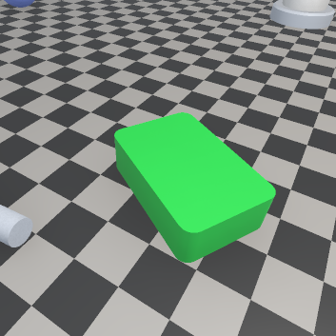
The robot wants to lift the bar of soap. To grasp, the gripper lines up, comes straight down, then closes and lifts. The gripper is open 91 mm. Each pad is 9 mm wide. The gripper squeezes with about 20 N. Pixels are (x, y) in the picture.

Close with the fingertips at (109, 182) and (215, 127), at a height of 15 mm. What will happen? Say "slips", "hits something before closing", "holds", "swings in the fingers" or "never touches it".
holds
